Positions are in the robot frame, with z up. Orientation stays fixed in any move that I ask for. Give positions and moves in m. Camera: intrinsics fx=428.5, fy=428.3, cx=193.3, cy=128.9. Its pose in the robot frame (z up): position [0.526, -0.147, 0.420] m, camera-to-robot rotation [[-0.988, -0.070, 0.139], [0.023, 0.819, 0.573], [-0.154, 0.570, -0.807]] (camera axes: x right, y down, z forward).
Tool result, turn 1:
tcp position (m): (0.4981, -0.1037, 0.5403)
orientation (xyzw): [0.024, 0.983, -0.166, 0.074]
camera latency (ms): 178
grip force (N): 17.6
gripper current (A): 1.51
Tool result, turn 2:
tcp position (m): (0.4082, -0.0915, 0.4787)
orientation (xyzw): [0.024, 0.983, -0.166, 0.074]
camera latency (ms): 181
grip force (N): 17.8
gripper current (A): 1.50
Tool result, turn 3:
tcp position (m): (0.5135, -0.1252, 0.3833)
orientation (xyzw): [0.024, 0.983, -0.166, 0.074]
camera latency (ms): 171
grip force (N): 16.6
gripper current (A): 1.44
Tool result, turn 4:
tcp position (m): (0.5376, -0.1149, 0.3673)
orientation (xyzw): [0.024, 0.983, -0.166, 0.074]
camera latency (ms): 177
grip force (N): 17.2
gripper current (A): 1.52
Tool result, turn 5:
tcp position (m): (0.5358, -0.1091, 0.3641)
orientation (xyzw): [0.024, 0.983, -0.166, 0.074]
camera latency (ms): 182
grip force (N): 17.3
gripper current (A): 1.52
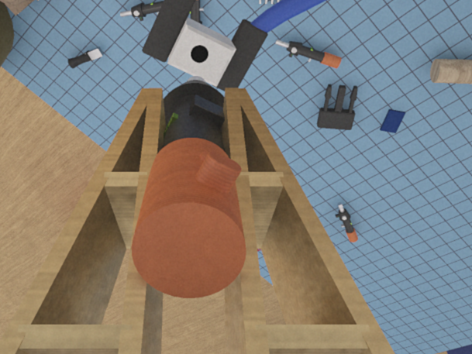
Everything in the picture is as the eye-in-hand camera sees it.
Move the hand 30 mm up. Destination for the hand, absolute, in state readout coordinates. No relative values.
(0.5358, -0.1091, 0.3941)
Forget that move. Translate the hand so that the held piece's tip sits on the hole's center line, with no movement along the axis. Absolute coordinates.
(0.5335, -0.1078, 0.3640)
